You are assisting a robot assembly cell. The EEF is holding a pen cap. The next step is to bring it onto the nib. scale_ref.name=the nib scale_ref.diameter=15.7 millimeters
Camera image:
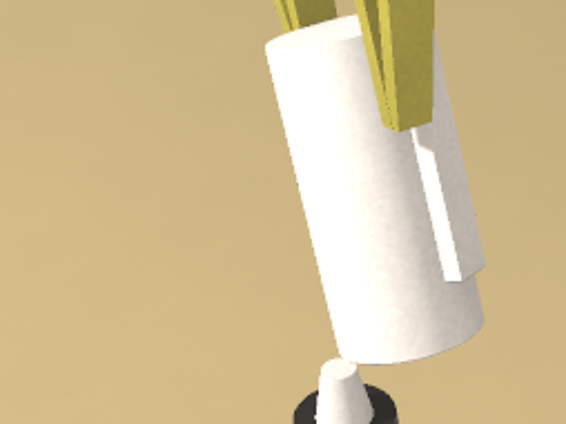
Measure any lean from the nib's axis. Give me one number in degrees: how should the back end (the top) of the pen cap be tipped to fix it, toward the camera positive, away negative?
+17°

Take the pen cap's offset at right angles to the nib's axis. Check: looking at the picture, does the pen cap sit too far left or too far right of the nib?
Too far right

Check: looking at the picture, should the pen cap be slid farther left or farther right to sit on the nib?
Farther left

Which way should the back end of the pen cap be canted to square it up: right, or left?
It should be canted right.

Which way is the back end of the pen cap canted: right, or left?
It's canted left.

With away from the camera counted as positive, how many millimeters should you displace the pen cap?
1.0 mm

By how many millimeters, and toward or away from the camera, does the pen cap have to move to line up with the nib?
1.0 mm away from the camera.
